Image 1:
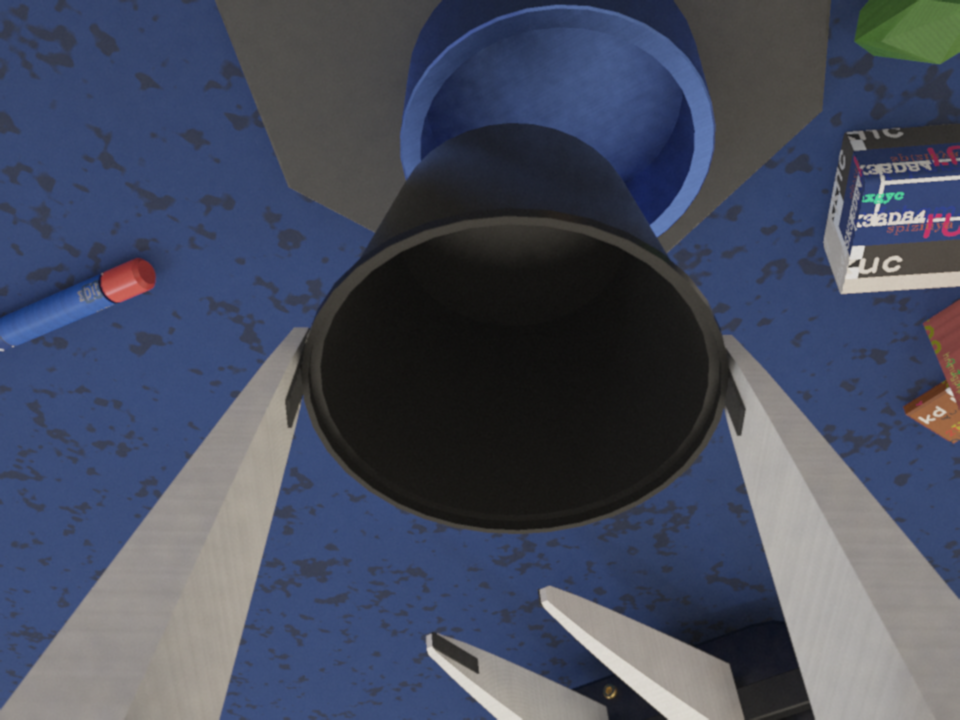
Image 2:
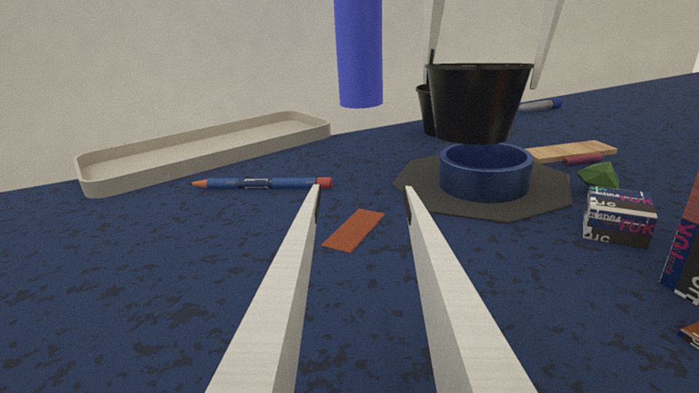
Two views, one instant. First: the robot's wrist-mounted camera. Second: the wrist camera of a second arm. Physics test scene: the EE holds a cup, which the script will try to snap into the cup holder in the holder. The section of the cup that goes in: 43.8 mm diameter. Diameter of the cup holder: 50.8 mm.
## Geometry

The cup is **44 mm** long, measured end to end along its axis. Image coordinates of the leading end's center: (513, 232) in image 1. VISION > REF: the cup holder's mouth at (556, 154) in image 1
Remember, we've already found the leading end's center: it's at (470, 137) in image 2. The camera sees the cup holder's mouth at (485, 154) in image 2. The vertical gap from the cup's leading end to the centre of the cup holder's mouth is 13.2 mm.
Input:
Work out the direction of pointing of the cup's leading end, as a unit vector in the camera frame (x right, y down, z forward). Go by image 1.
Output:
[0.03, -0.65, 0.76]

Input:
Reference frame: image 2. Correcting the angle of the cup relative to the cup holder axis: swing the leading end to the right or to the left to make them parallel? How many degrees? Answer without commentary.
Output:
Right, 1 degree

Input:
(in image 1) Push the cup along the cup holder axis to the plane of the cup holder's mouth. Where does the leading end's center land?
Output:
(513, 189)

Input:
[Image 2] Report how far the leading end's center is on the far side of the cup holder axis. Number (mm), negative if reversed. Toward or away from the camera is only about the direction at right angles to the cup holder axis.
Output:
-5.3

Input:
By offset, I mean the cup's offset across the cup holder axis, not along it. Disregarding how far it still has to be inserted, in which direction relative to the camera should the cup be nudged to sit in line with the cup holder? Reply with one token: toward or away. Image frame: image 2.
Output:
away

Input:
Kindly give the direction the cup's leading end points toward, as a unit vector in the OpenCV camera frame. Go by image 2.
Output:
[0.01, 0.94, 0.35]

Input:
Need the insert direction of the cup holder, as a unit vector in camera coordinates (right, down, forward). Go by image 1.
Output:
[0.02, -0.72, 0.69]

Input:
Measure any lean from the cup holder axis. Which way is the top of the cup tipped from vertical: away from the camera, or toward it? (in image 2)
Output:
away

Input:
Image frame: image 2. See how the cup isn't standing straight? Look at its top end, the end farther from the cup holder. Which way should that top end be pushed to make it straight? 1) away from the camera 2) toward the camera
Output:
2

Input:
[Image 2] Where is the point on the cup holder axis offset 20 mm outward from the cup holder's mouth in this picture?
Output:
(488, 124)

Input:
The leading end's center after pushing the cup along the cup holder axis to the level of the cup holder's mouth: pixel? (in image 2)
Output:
(469, 156)

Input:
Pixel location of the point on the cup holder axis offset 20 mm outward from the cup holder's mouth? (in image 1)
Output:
(560, 222)

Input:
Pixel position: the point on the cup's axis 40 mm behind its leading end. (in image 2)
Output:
(477, 71)
